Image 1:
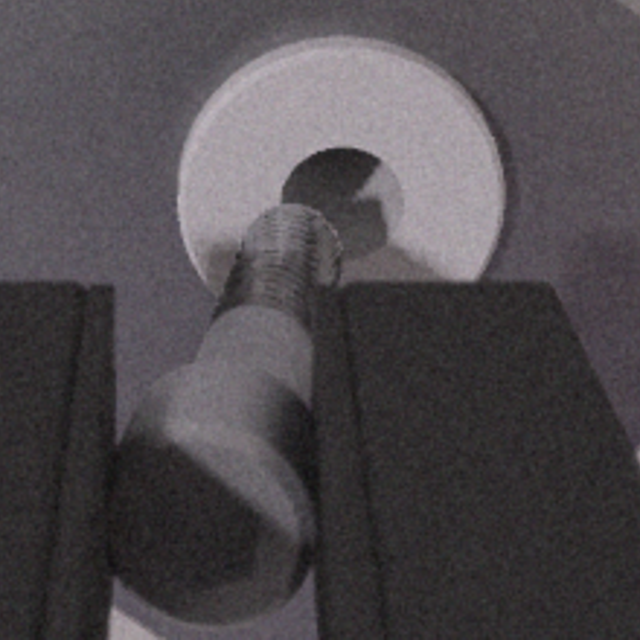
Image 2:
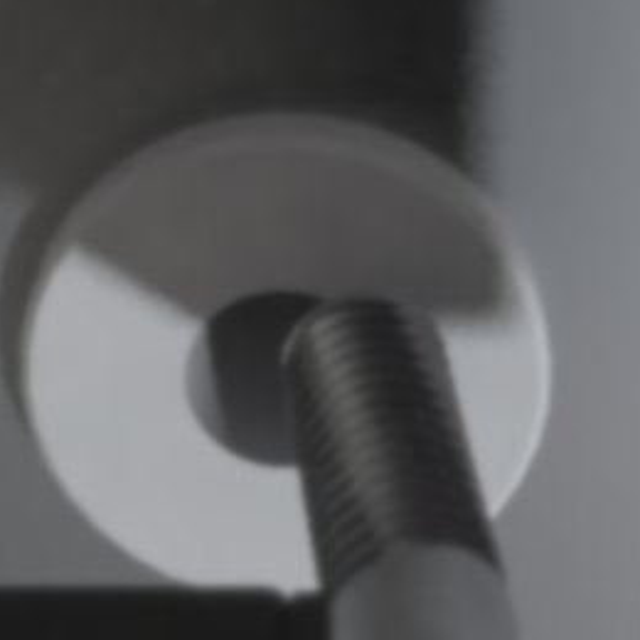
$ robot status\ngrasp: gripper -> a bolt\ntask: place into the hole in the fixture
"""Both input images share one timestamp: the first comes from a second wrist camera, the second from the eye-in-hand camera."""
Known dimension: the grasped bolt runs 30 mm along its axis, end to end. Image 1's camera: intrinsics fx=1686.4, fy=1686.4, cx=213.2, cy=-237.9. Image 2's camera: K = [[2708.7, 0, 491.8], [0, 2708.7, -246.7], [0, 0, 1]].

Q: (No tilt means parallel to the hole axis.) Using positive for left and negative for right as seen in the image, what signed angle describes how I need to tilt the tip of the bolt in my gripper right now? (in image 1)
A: 9°
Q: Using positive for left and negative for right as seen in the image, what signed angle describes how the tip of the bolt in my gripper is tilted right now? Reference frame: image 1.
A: -9°
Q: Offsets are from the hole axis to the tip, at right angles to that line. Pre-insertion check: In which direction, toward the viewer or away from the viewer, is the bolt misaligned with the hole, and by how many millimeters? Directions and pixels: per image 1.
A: Away from the viewer, 1.7 mm
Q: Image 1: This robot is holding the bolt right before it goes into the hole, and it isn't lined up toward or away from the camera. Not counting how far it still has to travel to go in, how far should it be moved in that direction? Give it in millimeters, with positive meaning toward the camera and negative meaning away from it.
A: +1.7 mm
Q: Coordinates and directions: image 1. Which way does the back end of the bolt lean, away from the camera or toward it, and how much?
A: Toward the camera, 7 degrees.
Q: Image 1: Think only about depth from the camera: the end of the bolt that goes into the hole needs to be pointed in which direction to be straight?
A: Toward the camera
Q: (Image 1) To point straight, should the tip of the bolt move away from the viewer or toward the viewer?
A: toward
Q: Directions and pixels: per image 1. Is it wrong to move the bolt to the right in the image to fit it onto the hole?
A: No
